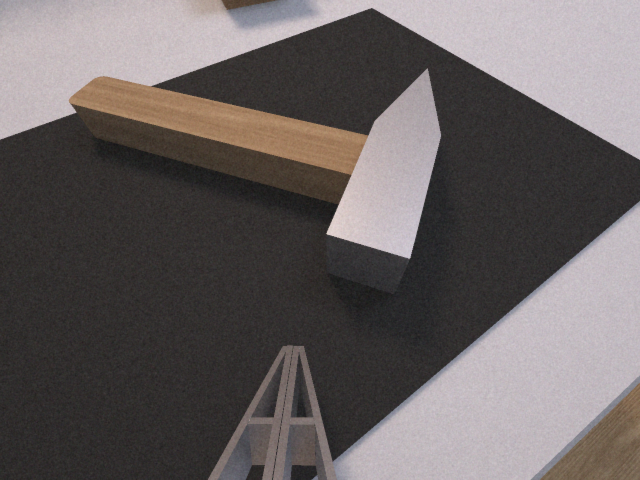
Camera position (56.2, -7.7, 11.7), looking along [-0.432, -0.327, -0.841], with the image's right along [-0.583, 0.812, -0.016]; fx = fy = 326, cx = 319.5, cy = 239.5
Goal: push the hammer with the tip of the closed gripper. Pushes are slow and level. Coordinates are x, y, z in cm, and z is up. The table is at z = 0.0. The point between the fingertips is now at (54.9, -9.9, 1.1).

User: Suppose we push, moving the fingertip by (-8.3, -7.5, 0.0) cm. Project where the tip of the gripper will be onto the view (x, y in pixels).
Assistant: (277, 128)

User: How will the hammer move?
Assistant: It slides, and turns clockwise by about 25° (seen from above).
